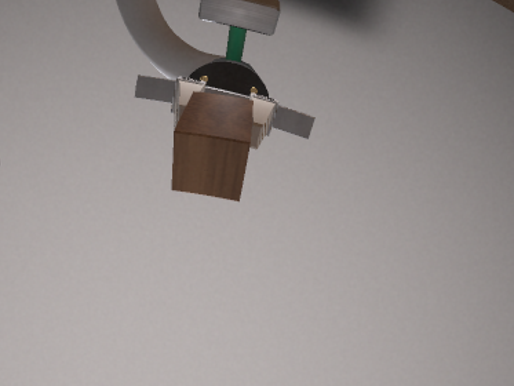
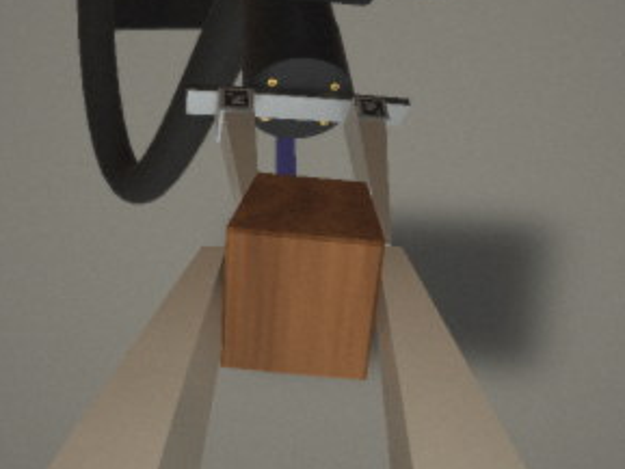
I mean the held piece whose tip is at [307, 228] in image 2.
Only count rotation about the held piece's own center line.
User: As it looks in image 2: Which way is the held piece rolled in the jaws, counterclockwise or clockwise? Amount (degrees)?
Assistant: 5 degrees clockwise
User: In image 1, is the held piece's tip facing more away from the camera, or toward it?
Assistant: toward
